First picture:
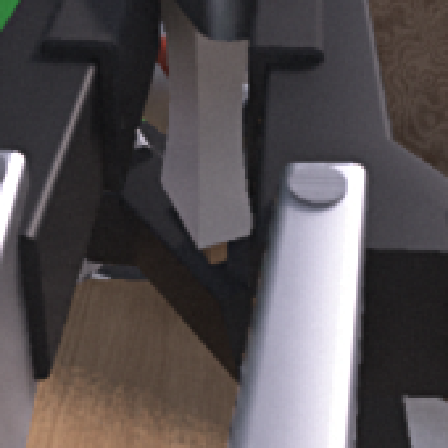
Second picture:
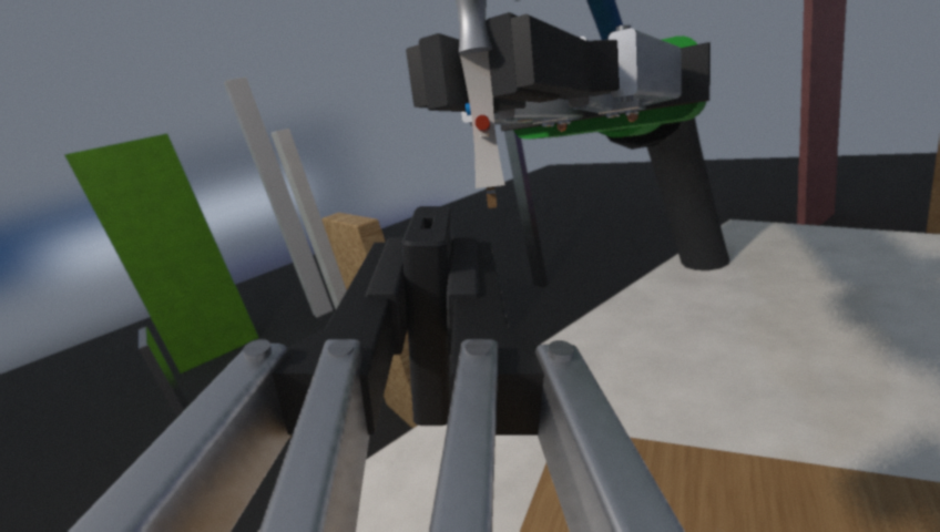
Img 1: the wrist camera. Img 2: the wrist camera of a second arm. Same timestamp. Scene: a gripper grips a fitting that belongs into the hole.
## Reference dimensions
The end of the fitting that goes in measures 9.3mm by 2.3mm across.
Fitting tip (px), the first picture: [206, 241]
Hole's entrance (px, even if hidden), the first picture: [296, 182]
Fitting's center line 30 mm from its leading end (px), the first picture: [204, 49]
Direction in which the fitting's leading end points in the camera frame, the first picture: [-0.02, 0.89, 0.45]
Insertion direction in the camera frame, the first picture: [0.16, 0.92, 0.35]
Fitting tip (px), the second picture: [492, 206]
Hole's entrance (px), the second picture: [427, 222]
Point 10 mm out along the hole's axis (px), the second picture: [426, 185]
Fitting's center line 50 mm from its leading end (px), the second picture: [471, 9]
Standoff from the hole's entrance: 0.0023 m
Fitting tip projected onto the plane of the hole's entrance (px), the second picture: [492, 213]
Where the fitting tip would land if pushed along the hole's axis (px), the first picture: [209, 254]
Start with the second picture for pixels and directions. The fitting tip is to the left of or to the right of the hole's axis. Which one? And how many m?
Right, 0.0178 m
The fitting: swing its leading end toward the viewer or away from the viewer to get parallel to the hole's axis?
Away
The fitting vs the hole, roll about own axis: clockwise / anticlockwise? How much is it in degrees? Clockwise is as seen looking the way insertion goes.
Clockwise, 2.6°
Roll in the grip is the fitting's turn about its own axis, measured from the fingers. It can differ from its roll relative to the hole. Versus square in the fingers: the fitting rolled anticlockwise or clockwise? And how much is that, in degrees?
Anticlockwise, 26.3°
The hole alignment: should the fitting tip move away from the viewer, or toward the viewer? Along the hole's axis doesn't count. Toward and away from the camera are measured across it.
Toward
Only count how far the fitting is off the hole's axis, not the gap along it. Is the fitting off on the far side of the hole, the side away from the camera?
Yes
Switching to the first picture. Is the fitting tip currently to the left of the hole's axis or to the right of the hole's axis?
Left
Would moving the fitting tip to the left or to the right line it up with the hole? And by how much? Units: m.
Right, 0.0141 m
